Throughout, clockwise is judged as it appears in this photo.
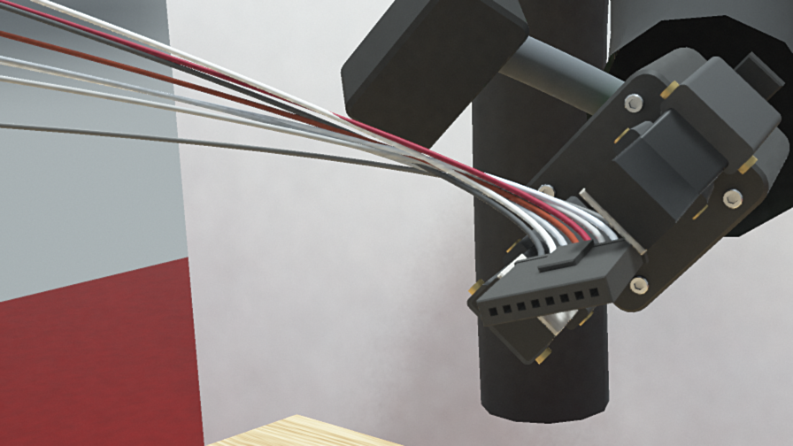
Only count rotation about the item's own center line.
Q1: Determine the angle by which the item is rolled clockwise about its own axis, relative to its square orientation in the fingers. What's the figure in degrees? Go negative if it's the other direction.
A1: 31

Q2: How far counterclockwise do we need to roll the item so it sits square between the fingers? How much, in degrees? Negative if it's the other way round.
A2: 31
